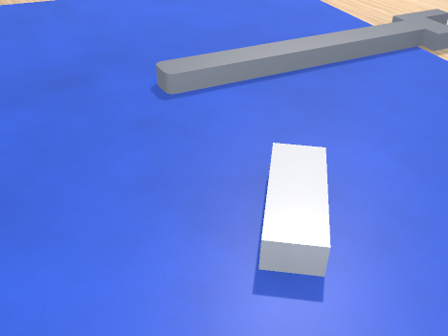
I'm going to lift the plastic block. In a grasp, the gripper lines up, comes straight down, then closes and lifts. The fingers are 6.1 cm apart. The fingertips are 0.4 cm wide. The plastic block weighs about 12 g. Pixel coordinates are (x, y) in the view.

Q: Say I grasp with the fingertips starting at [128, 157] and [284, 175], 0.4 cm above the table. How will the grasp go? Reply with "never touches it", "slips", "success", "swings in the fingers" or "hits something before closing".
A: hits something before closing
